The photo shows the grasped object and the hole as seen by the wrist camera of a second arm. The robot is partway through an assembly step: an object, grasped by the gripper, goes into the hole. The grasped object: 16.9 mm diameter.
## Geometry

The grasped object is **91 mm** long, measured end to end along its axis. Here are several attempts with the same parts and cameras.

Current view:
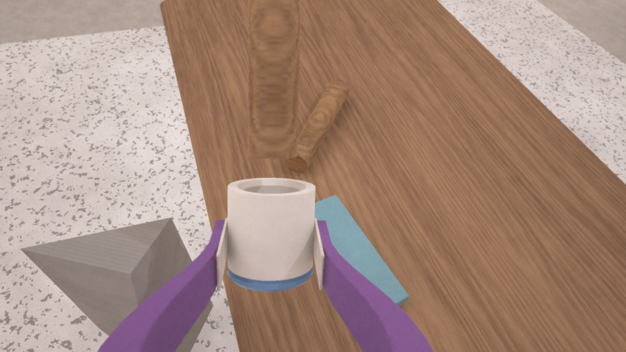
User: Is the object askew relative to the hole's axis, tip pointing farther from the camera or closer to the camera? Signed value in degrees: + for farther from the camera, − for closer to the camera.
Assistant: 0
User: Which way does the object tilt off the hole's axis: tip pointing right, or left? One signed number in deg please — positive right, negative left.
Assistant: 0
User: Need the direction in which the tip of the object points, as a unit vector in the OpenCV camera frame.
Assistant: [-0.03, 0.99, 0.16]

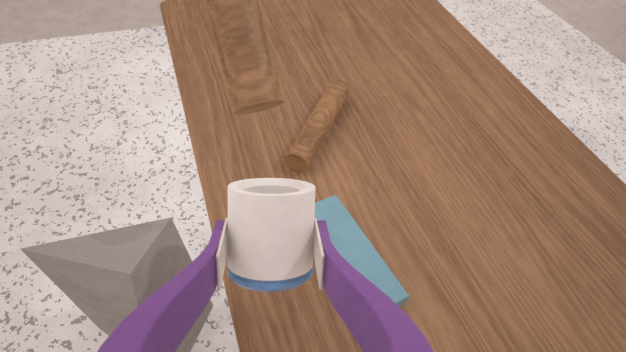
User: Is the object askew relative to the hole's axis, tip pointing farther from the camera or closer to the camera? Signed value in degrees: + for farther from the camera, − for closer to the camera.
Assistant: -10
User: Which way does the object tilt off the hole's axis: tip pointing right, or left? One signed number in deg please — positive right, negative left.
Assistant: 15
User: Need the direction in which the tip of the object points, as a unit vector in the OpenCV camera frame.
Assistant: [0.25, 0.97, 0.02]

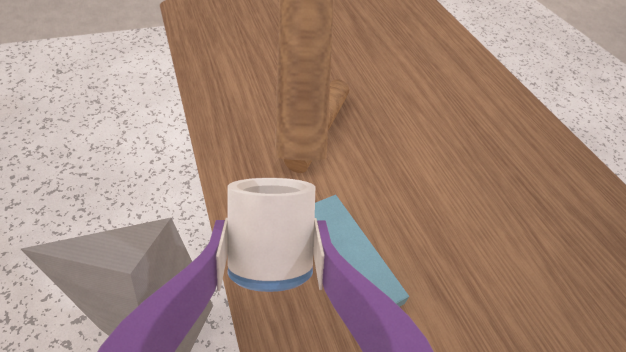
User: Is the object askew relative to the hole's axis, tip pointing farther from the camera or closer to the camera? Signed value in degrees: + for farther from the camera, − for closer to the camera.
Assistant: -1
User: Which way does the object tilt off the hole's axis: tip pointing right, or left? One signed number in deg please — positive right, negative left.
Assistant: -1
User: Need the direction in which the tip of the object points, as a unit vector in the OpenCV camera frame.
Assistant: [-0.04, 0.99, 0.15]
